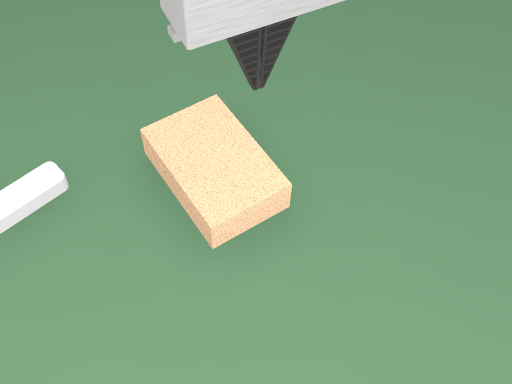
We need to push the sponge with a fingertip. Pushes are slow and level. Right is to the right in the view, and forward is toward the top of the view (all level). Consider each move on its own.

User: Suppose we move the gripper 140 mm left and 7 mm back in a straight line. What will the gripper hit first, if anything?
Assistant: Nothing

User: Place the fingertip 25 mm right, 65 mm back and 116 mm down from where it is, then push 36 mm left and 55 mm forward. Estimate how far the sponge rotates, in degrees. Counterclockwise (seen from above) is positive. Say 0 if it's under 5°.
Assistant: 0

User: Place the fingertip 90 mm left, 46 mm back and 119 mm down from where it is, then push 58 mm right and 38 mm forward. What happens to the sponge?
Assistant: It slides, and turns counterclockwise by about 20° (seen from above).
